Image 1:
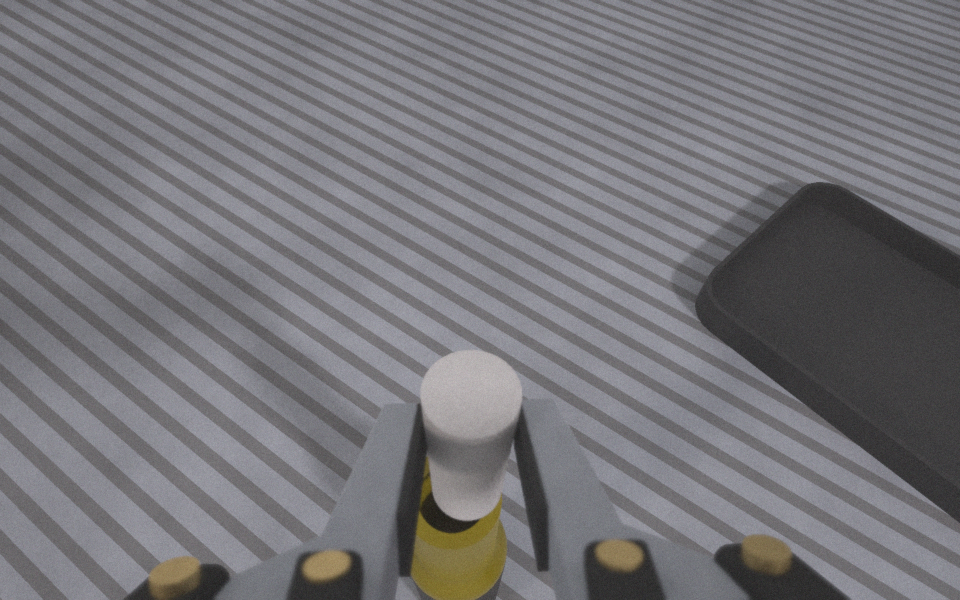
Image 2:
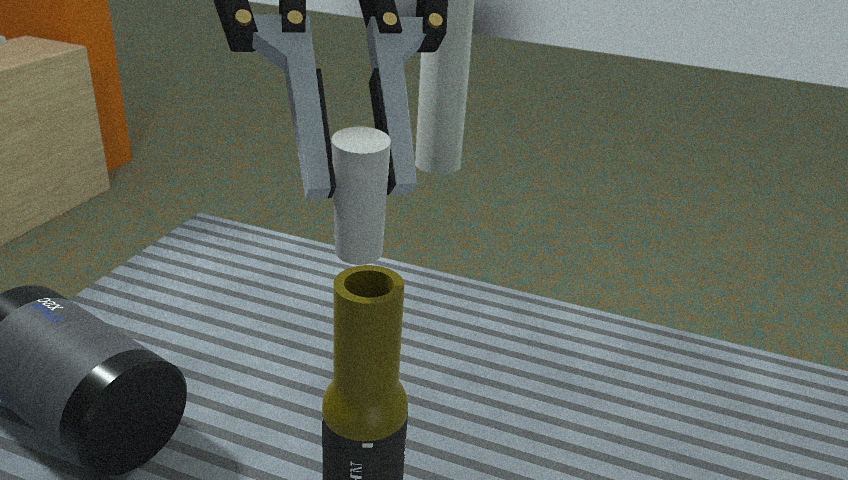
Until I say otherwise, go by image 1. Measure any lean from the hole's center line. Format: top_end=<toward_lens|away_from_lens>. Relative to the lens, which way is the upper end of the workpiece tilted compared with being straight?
top_end=away_from_lens
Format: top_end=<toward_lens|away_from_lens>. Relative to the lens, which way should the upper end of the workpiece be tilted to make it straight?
top_end=toward_lens
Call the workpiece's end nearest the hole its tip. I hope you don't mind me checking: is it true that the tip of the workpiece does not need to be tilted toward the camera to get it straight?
Yes
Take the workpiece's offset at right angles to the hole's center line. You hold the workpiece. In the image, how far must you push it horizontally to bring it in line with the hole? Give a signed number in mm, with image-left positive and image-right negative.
+3.4 mm
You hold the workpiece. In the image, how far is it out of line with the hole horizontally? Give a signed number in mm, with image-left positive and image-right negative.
-3.4 mm
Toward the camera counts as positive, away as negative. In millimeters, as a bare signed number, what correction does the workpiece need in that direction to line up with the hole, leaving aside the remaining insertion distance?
-1.2
